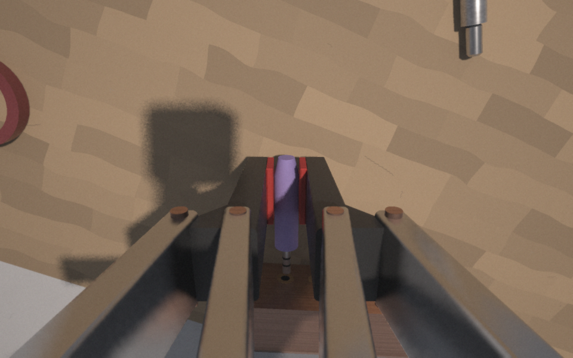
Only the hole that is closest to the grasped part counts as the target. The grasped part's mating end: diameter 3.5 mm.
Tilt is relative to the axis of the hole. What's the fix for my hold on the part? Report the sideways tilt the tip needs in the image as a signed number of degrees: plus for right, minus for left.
-3°
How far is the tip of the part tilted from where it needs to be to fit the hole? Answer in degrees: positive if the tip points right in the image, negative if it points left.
+3°
